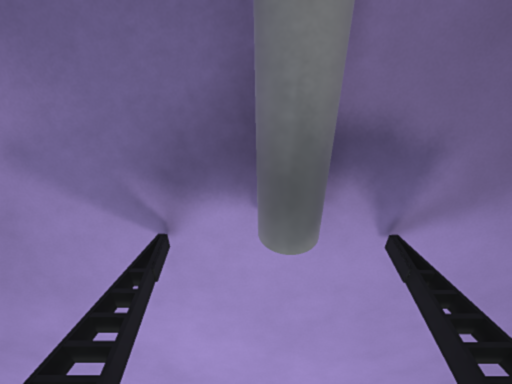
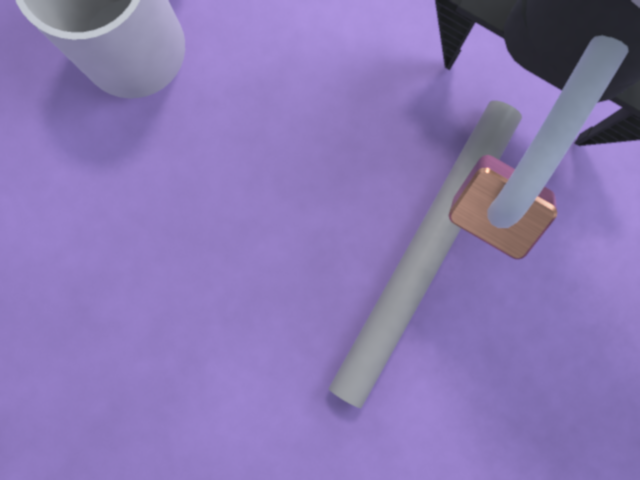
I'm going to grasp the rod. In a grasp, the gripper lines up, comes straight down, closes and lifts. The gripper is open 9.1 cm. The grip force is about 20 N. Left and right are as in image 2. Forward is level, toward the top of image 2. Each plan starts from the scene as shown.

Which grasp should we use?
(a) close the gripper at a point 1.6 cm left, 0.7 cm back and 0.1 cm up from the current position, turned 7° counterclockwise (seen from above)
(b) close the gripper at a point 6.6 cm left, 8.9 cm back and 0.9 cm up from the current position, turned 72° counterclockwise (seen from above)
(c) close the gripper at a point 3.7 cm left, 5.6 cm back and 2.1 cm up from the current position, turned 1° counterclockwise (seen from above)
(a)

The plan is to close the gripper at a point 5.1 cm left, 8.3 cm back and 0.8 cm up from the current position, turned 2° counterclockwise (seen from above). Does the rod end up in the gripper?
Yes

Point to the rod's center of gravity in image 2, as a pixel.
[426, 251]

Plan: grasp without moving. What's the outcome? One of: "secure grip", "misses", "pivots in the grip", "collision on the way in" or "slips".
misses

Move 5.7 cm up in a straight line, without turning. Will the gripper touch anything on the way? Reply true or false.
false

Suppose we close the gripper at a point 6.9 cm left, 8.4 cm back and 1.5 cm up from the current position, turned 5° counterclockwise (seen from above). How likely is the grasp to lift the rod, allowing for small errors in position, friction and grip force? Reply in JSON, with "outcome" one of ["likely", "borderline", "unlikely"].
{"outcome": "unlikely"}

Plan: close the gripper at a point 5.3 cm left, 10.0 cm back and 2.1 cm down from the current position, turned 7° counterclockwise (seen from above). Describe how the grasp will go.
A finger hits the table on the way in.

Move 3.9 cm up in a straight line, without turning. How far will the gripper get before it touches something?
All the way
